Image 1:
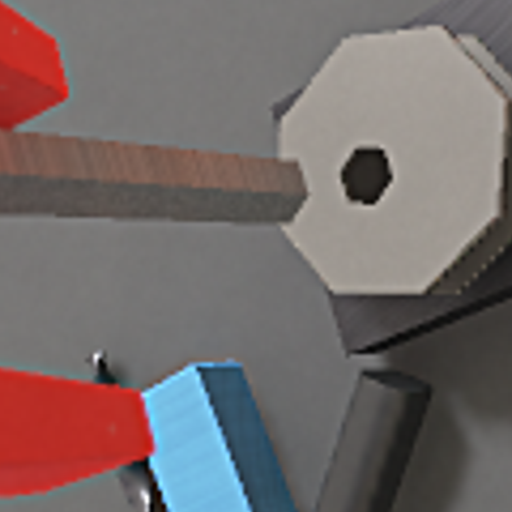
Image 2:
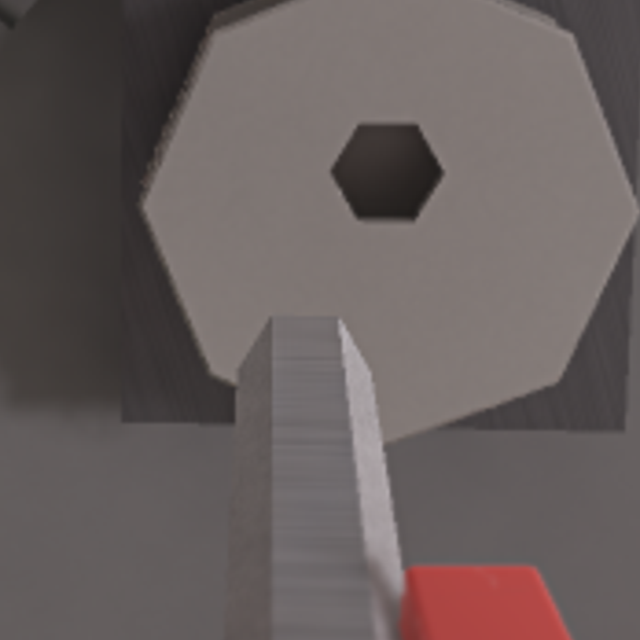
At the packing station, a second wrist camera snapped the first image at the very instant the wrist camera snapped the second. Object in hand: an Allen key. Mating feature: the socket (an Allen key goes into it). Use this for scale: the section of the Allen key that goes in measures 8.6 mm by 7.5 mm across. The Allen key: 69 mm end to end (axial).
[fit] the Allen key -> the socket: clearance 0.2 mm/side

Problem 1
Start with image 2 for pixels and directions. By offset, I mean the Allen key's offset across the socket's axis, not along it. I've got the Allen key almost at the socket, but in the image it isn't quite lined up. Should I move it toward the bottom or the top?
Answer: top
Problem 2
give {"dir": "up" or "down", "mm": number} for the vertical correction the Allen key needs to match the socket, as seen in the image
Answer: {"dir": "up", "mm": 6.5}
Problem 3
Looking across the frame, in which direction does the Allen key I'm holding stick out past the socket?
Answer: To the left.
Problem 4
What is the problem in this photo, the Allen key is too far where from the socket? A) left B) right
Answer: A
